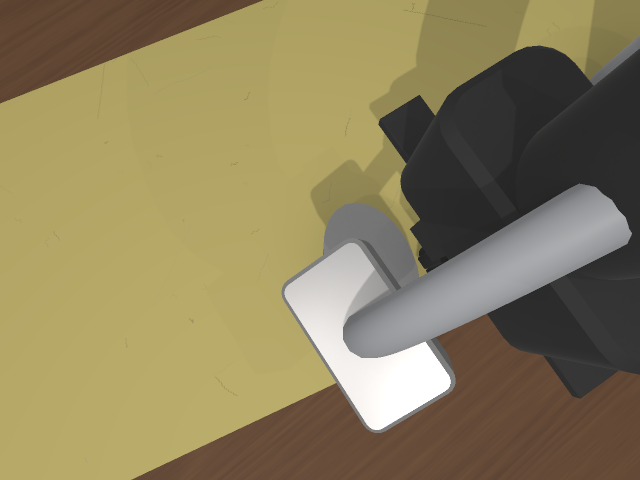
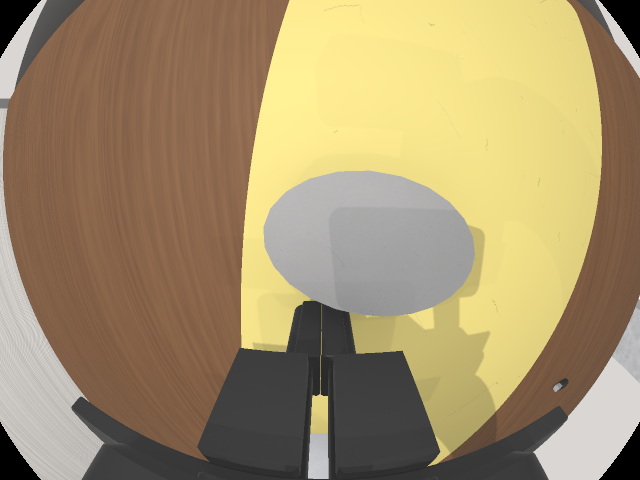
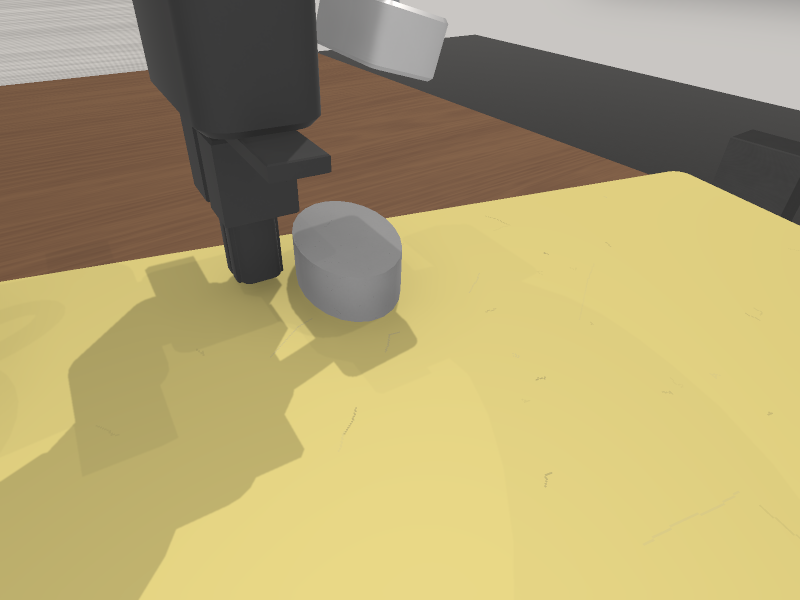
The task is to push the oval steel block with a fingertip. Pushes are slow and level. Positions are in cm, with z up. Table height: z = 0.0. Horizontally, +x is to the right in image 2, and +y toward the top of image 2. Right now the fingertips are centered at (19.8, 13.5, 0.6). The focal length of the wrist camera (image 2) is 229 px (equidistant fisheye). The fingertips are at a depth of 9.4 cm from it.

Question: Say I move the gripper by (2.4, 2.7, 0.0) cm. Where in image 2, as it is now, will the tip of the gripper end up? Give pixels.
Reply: (384, 262)

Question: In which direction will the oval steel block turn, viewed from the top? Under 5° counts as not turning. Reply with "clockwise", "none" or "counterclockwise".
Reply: counterclockwise
